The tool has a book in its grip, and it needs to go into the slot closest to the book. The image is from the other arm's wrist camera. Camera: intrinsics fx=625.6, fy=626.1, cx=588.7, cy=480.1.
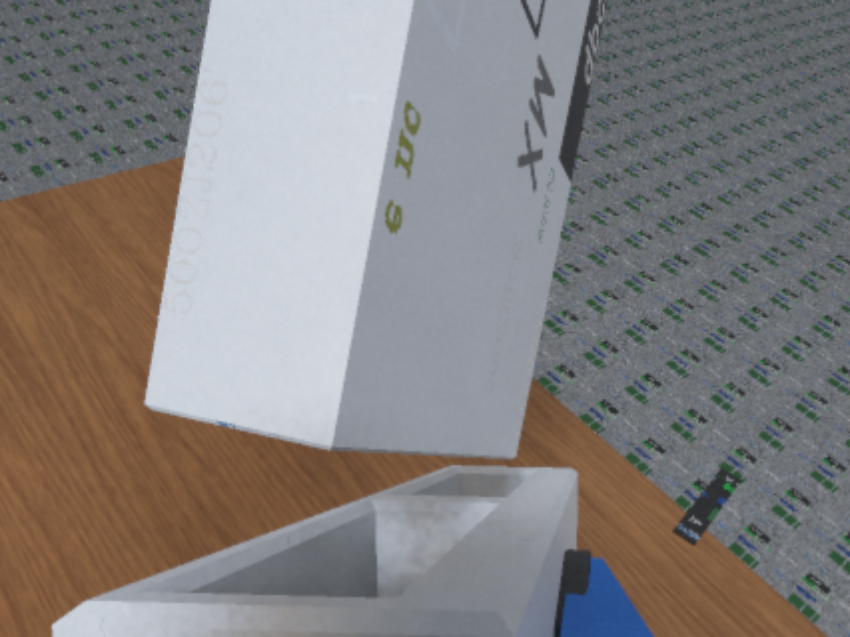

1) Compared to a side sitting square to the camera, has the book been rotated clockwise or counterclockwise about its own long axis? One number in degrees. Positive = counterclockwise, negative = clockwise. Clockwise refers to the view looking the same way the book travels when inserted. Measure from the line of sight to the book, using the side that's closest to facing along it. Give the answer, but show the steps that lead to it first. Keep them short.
Across its tip, its midline runs from (321, 427) to (450, 456)
Square to the camera, that would run from (307, 427) to (455, 454)
So it's rolled about 29° clockwise
Answer: -29
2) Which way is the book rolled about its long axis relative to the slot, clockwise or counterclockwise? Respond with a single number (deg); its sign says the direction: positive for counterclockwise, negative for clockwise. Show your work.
Across its tip, its midline runs from (321, 427) to (450, 456)
Matched to the slot, that would run from (314, 426) to (454, 456)
So it's rolled about 10° clockwise
Answer: -10
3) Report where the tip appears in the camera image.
(384, 441)
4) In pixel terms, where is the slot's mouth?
(379, 532)
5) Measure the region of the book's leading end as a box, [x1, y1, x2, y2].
[149, 409, 512, 459]
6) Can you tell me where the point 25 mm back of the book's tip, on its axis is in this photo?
(414, 283)
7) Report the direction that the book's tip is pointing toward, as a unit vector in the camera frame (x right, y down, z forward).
[-0.20, 0.98, 0.06]
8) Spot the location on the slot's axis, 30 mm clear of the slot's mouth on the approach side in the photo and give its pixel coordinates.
(375, 341)
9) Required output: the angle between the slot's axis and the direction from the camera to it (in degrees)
79
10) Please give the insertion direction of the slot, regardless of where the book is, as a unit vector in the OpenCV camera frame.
[-0.02, 0.99, 0.11]
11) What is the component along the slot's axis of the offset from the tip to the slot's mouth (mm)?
14.6
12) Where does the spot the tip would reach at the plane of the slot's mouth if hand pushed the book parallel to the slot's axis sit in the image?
(385, 532)
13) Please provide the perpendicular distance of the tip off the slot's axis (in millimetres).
1.1
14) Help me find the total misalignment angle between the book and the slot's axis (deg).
11
